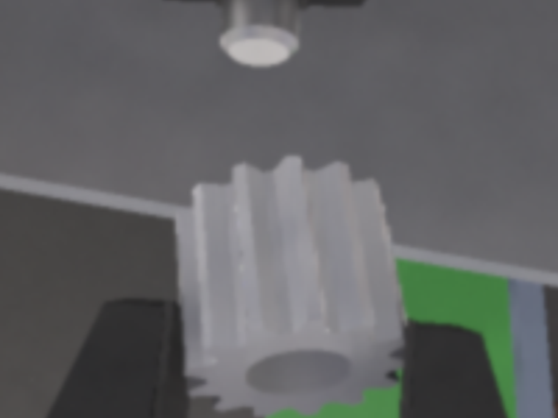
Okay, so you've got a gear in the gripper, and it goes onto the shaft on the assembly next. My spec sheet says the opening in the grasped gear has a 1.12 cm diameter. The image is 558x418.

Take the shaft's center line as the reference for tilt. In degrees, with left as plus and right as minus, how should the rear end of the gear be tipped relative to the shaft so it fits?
+7.6°

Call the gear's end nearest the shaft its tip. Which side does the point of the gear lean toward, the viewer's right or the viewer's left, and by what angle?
The viewer's left, 7.6°

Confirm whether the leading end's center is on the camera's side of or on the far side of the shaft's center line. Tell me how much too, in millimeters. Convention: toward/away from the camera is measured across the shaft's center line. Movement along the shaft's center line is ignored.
Far side, 1.5 mm

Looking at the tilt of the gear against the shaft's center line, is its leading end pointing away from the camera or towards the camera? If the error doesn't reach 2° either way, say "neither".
Away

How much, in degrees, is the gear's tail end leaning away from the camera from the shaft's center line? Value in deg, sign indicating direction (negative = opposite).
-15.2

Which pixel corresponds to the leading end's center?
(279, 217)

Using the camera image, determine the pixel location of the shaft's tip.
(258, 52)

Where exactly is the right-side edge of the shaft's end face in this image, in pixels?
(288, 53)

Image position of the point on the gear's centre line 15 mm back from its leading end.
(294, 339)

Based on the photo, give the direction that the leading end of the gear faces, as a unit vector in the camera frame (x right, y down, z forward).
[-0.08, -0.81, 0.58]

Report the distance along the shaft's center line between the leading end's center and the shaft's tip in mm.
19.7 mm

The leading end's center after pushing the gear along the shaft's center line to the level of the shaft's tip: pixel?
(286, 59)
